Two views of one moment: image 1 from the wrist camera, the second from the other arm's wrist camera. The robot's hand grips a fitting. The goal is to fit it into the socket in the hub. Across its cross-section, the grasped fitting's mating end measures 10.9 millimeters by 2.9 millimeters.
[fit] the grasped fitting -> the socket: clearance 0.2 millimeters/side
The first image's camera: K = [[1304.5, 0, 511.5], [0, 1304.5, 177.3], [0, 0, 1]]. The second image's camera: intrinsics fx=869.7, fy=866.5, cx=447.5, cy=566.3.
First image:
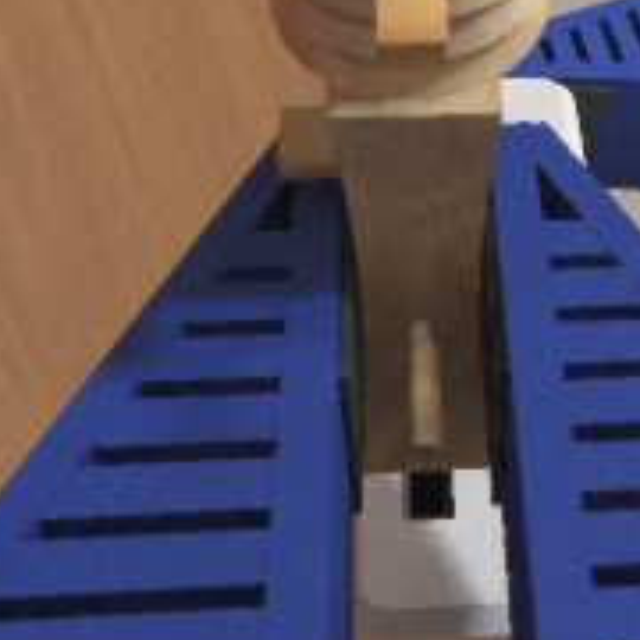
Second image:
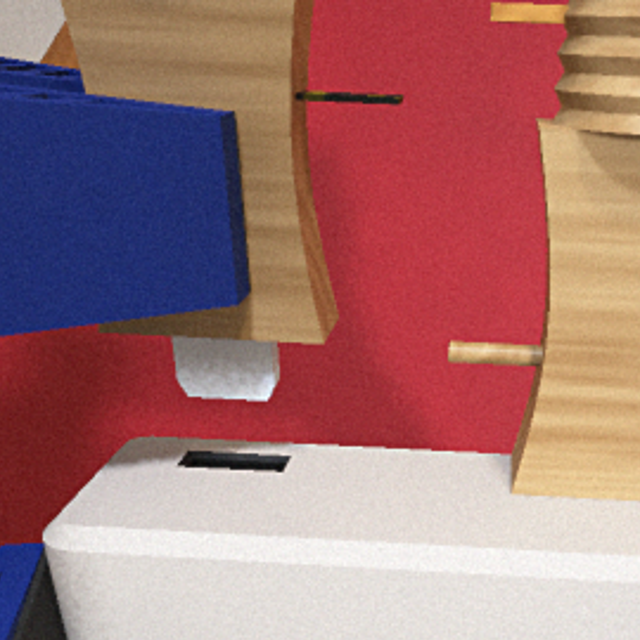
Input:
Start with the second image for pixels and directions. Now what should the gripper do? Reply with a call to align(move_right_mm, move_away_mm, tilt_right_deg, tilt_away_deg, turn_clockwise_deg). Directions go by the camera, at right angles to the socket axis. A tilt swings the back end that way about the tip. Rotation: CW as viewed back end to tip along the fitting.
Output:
align(-0.3, 0.0, 0, 0, 0)
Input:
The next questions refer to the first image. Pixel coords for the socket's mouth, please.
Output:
[427, 458]
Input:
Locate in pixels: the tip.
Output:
[424, 404]
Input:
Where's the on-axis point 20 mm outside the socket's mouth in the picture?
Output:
[422, 323]
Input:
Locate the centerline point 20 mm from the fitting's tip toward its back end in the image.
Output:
[419, 253]
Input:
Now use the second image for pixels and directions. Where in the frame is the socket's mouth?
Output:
[234, 461]
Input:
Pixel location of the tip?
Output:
[230, 395]
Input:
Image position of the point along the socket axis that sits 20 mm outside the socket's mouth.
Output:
[216, 290]
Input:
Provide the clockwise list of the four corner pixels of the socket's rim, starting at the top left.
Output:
[191, 452], [285, 457], [279, 469], [183, 464]
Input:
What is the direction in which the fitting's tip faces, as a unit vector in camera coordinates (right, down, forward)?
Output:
[-0.04, 0.85, 0.52]
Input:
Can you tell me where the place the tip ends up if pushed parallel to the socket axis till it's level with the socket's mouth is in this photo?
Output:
[237, 460]
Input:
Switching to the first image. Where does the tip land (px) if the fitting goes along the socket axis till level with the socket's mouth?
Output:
[425, 455]
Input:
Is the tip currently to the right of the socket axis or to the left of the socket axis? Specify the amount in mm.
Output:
0 mm
